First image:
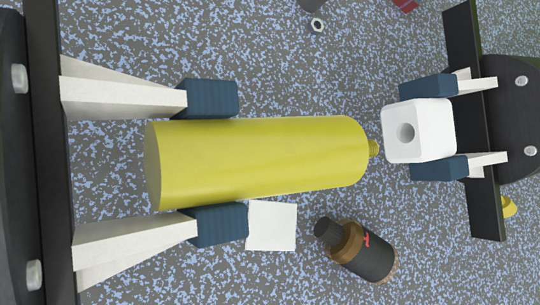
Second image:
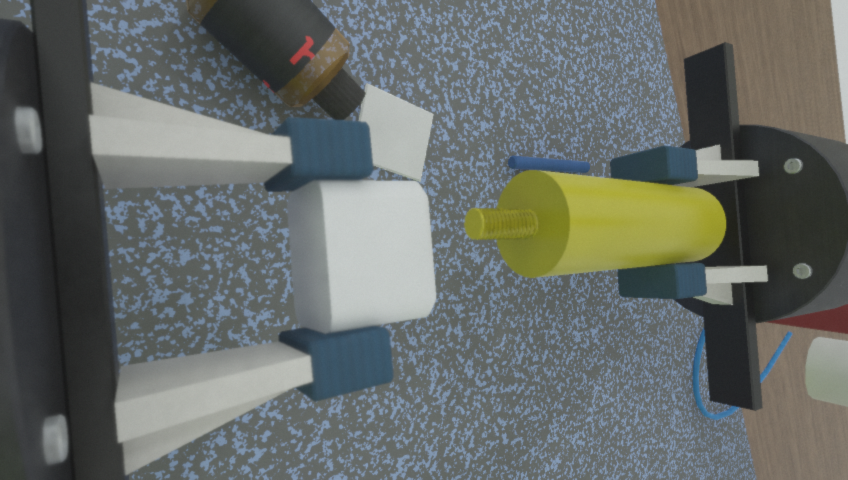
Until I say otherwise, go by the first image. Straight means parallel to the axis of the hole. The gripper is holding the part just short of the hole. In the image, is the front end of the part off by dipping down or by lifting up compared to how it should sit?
down

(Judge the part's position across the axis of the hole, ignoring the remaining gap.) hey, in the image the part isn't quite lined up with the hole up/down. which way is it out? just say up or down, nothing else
down

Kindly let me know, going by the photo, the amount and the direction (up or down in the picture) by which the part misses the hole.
Down, 5 mm

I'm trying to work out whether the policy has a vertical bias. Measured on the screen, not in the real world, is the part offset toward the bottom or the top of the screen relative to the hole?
Bottom

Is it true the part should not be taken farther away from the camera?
Yes

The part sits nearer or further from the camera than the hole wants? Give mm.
Further, 4 mm.

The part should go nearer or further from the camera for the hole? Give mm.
Nearer, 4 mm.
